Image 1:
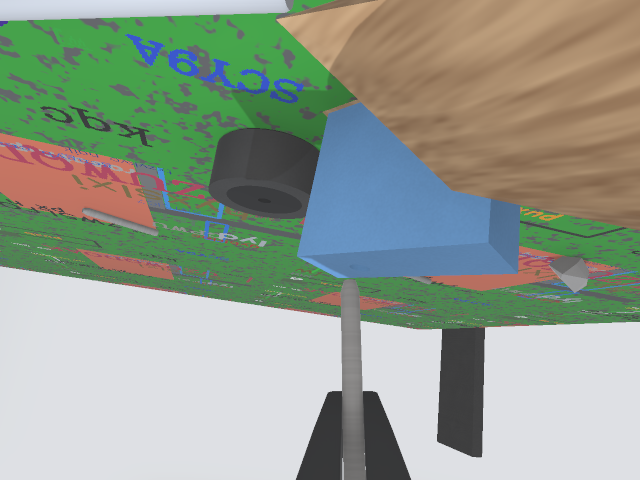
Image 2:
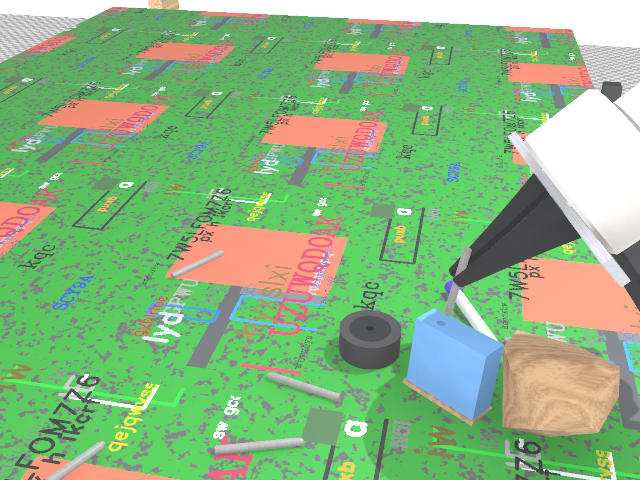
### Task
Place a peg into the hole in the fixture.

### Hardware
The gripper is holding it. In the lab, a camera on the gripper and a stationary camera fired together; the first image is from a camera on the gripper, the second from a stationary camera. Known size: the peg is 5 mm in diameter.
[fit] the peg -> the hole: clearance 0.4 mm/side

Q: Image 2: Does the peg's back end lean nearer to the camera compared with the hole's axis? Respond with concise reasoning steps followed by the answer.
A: Leading end at (447, 314)
50 mm back along its center line: (466, 253)
If it were straight, that would be at (459, 245)
The difference has a component of 5.9 px nearer to the camera
At about 0.72 px/mm, that's 5.9 / 0.72 = 8.2 mm
Its back end leans asin(8.2 / 50) = 9° that way, so its leading end points further from the camera
Final answer: yes
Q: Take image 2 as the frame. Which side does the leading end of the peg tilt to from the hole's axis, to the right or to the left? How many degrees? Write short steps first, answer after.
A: Leading end at (447, 314)
50 mm back along its center line: (466, 253)
If it were straight, that would be at (459, 245)
The difference has a component of 7.7 px to the right
At about 1.69 px/mm, that's 7.7 / 1.69 = 4.6 mm
Its back end leans asin(4.6 / 50) = 5° that way, so its leading end points to the left
Final answer: left, 5°
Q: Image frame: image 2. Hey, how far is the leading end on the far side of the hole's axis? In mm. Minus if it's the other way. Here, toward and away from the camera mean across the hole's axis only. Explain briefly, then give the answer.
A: Image 2: leading end at (447, 314), hole at (441, 323)
Image 1: leading end at (349, 281), hole at (359, 268)
Let g be the gap along the axis, d the offset away from image 2's camera, and s the offset to the right in image 2
s ≈ 2.8 mm
In image 2 it looks 6.2 mm out along the axis: 0.85 g + 0.53 d = 6.2
In image 1 it looks -2.1 mm across the axis (right is positive): -0.93 d + 0.37 s = -2.1
Solving: g = 5.2 mm, d = 3.4 mm
Final answer: 3.4
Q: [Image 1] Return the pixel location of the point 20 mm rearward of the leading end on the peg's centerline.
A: (351, 357)
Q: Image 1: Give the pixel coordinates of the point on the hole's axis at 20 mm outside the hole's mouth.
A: (347, 339)
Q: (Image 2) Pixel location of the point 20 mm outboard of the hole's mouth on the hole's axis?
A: (446, 296)
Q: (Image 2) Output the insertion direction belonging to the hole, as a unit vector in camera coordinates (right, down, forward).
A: [-0.07, 0.89, 0.45]
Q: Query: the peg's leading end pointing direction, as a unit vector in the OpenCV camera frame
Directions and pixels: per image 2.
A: [-0.12, 0.79, 0.60]
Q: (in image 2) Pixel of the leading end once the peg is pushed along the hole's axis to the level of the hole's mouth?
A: (446, 321)
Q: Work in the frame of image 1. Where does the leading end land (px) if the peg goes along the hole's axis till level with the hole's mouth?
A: (352, 262)
